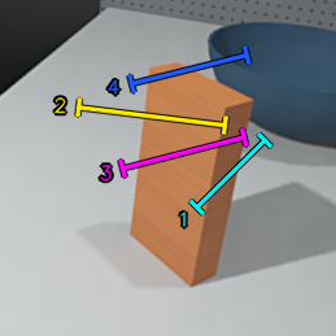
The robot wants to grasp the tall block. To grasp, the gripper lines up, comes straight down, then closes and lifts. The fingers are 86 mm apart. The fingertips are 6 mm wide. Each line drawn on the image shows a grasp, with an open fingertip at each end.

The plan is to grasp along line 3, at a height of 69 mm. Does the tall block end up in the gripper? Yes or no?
Yes
